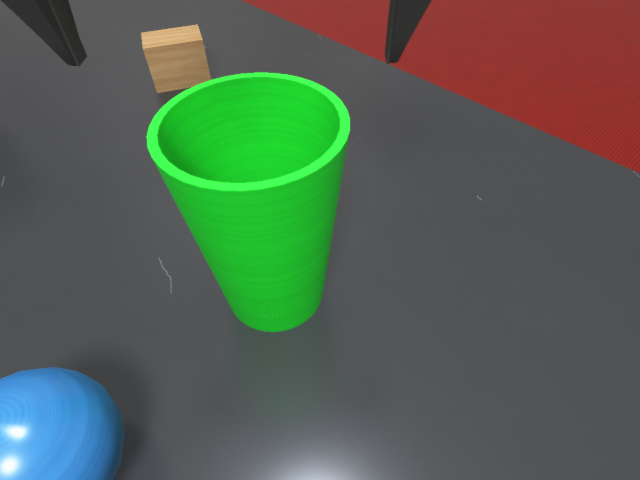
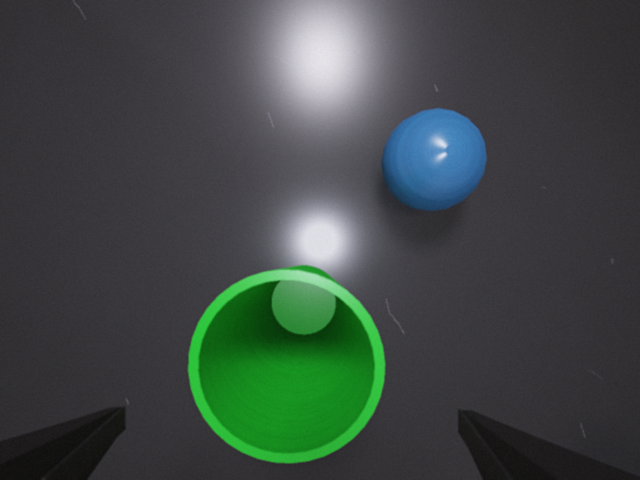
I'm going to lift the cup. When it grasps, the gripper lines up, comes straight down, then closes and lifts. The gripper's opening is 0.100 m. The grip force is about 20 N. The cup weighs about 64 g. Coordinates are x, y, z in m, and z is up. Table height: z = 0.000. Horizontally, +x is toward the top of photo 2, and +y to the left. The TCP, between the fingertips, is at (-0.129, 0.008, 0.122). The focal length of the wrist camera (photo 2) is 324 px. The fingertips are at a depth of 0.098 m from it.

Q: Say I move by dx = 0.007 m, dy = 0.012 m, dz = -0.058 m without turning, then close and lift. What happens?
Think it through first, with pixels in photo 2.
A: Open fingertips: (174, 332) and (382, 333)
Their height above the table: 0.064 m
Way in: clear.
The fingers overlap it by 0.039 m from their tips.
Width at the pads: 0.068 m
Once gripped, the pads press on it head-on.
Weight: about 64 g
Center of mass: (298, 323), 0.001 m horizontally from the middle of where it's gripped
The pads can hold that.
Answer: It's held firmly, and lifts cleanly.

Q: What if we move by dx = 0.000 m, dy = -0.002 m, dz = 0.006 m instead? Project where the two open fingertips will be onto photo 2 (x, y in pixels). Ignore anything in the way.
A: (121, 430) and (475, 433)

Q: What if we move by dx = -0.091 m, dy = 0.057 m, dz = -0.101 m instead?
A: (137, 462) and (296, 464)

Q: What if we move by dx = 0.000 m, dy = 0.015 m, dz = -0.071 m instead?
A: (179, 337) and (371, 338)
